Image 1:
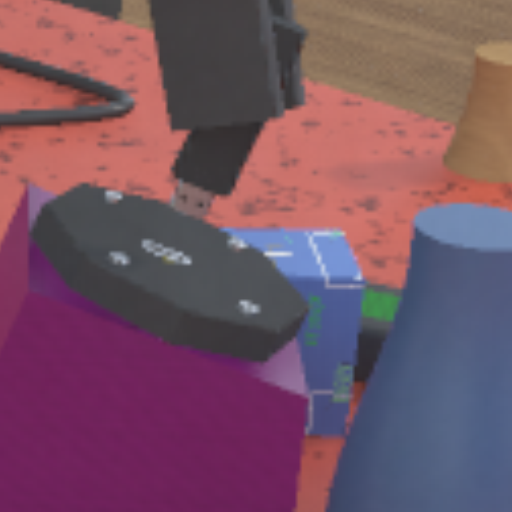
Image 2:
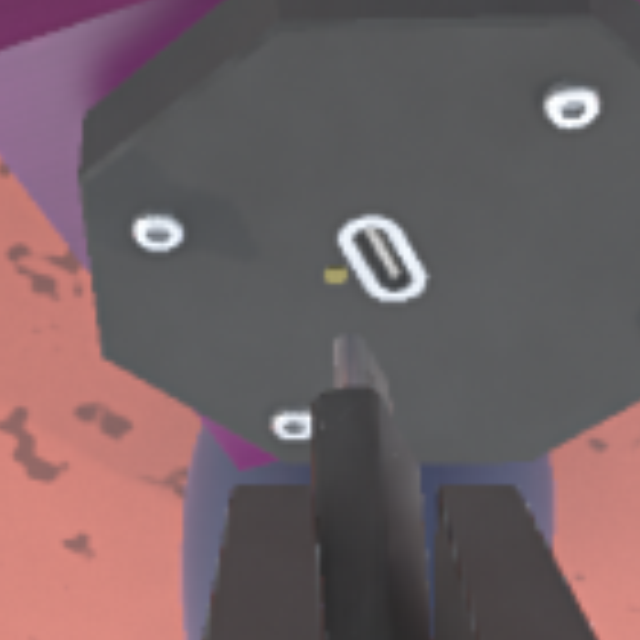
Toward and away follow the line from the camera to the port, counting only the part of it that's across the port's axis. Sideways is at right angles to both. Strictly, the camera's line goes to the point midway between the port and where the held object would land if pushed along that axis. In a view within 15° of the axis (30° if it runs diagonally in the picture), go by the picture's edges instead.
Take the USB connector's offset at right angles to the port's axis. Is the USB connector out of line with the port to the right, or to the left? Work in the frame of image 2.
left
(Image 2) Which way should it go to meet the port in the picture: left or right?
Right
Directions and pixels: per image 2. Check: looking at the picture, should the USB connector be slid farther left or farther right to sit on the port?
Farther right
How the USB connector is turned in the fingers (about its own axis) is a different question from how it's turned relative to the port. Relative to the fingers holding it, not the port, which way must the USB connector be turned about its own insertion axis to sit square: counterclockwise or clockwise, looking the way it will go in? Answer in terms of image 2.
Clockwise
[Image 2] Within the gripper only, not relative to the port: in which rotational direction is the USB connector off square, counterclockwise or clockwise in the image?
Counterclockwise
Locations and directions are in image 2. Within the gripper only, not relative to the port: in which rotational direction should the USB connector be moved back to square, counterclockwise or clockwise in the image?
Clockwise
